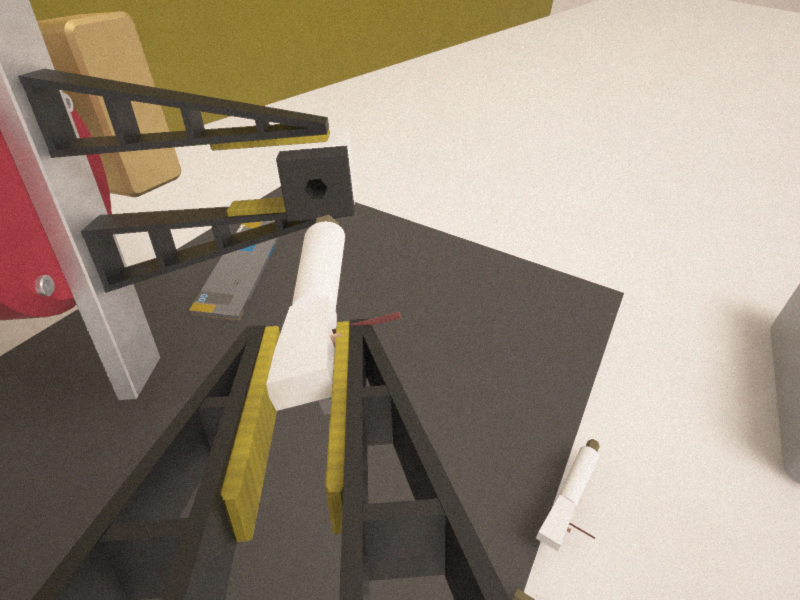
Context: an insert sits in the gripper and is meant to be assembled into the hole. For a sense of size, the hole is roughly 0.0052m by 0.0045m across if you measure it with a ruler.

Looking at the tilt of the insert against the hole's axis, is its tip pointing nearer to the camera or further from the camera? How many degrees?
0°
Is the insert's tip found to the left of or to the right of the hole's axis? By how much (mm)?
Right, 3.3 mm
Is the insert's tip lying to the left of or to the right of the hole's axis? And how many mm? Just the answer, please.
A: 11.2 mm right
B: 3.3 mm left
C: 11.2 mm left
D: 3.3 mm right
D
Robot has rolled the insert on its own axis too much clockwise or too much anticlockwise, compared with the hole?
anticlockwise
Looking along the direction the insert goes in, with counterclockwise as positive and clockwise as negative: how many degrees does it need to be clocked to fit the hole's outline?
-12°
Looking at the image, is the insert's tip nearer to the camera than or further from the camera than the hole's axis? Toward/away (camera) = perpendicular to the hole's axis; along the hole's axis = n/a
Nearer
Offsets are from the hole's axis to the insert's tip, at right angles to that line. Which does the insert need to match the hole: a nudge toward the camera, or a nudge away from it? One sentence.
It needs a nudge away from the camera.
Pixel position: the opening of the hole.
[316, 189]
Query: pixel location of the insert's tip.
[326, 225]
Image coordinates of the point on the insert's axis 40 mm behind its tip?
[307, 349]
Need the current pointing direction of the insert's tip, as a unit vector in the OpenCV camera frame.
[-0.05, -0.51, 0.86]
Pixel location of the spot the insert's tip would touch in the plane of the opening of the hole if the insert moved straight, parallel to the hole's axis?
[331, 188]
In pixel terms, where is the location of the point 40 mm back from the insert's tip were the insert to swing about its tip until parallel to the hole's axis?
[309, 349]
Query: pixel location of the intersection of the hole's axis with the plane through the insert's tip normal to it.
[308, 226]
